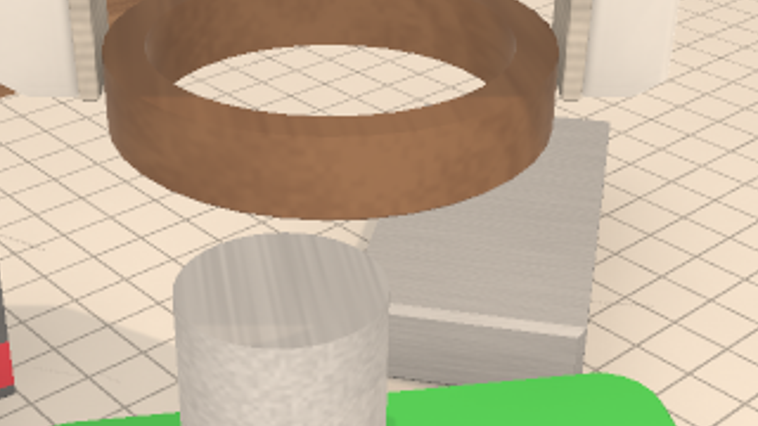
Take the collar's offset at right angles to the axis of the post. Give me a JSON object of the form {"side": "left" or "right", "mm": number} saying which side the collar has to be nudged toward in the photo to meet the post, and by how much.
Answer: {"side": "left", "mm": 5}

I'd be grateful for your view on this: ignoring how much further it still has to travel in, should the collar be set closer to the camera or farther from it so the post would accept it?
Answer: farther
